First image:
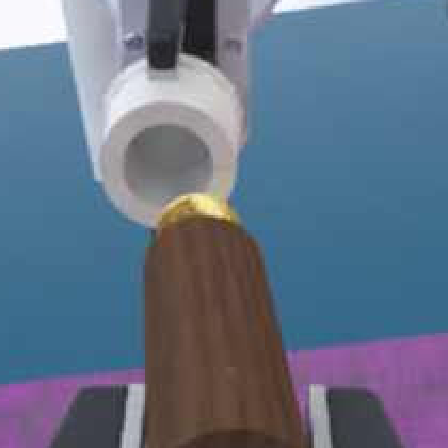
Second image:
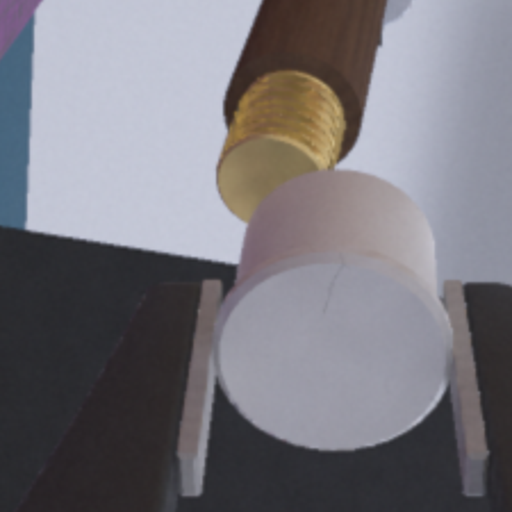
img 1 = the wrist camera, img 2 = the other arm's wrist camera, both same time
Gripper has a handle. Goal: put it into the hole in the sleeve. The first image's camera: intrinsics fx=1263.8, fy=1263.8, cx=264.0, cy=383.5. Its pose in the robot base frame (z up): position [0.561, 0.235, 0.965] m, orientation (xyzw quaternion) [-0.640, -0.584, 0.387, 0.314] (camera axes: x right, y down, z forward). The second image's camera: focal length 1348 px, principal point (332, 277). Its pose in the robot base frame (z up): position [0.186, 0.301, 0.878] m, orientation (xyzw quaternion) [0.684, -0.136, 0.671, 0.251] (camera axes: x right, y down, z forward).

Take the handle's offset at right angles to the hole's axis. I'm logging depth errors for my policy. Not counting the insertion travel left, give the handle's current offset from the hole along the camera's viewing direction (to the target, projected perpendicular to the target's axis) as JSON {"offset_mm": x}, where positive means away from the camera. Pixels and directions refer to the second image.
{"offset_mm": -4.8}

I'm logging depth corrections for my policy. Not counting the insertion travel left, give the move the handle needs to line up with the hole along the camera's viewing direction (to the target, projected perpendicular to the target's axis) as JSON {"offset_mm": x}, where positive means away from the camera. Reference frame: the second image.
{"offset_mm": 4.8}

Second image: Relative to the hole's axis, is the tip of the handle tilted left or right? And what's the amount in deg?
left, 4.6°

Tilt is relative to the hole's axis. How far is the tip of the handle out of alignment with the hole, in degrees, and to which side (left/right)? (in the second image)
4.6 degrees, left

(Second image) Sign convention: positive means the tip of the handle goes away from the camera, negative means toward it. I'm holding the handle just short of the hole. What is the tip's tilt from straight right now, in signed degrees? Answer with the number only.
4.5

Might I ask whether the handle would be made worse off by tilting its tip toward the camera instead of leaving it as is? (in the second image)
No
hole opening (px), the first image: (167, 167)
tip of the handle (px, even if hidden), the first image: (198, 232)
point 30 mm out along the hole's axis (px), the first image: (159, 237)
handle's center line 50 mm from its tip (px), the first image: (213, 349)
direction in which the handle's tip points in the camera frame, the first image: [-0.09, -0.45, 0.89]
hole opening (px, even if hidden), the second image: (338, 254)
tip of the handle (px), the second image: (271, 185)
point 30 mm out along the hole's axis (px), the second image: (344, 152)
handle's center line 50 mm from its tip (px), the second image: (318, 25)
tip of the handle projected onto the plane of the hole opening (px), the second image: (266, 215)
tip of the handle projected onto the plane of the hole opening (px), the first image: (199, 214)
